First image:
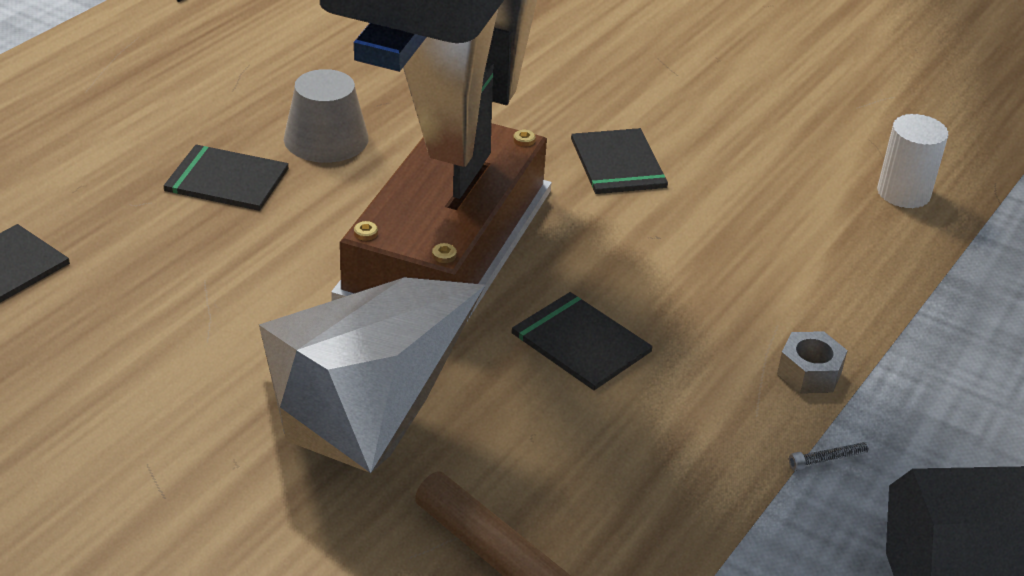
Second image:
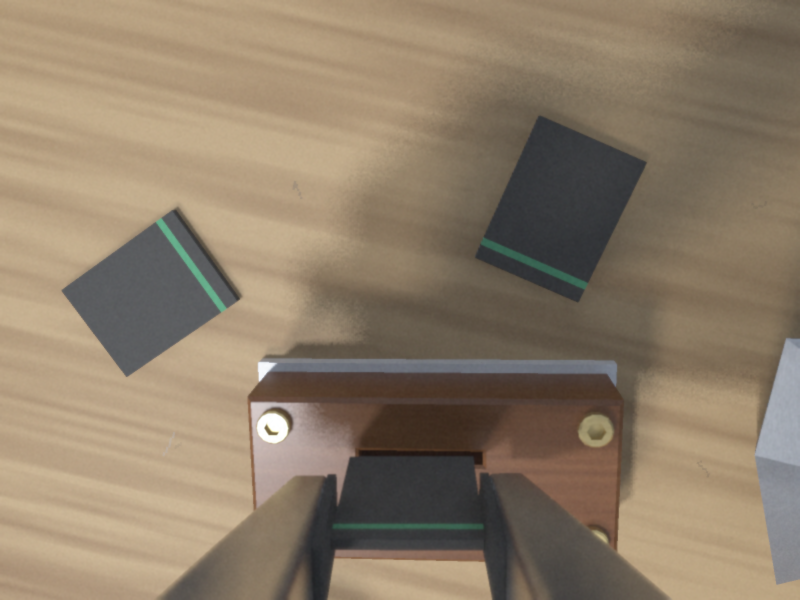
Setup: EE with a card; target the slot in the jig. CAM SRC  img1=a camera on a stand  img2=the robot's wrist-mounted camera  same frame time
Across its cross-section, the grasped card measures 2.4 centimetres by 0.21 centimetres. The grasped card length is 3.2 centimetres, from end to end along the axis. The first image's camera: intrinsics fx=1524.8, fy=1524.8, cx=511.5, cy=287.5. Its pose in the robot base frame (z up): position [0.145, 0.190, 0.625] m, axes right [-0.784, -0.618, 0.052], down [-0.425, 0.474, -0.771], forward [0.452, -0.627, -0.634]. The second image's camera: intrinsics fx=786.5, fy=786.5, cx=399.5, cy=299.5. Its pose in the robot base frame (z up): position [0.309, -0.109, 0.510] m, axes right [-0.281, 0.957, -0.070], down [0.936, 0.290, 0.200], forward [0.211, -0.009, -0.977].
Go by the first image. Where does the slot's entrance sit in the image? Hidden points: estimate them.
[468, 184]
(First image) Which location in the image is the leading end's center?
[472, 175]
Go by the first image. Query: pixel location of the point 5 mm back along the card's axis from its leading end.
[472, 161]
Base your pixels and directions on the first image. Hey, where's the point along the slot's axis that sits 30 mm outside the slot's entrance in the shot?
[471, 97]
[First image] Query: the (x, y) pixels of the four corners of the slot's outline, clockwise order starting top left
[479, 161], [488, 164], [456, 208], [447, 206]
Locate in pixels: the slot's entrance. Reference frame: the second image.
[420, 458]
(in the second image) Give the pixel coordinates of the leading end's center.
[411, 460]
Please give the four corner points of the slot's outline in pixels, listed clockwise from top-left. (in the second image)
[358, 450], [483, 452], [483, 466], [358, 464]
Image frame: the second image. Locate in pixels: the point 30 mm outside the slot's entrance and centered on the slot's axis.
[412, 532]
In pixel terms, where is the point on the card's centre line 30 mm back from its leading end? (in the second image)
[407, 538]
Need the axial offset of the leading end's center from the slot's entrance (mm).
2.5 mm
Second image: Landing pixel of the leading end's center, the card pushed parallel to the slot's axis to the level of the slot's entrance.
[412, 456]
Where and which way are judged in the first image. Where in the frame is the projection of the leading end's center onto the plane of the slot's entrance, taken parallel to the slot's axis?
[471, 182]
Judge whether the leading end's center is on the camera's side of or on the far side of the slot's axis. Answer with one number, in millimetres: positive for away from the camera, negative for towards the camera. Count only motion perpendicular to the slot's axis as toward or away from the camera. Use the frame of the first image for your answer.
1.4
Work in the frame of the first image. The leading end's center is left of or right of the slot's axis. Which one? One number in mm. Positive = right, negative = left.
1.1
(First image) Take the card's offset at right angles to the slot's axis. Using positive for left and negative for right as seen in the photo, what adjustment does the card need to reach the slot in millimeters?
+1.1 mm
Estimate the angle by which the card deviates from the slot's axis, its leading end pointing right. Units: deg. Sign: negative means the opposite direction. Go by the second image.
-2
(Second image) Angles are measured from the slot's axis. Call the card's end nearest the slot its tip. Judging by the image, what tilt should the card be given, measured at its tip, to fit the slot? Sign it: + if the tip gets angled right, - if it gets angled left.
2°
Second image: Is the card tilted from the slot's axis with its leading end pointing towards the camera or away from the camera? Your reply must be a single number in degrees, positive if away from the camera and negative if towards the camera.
0
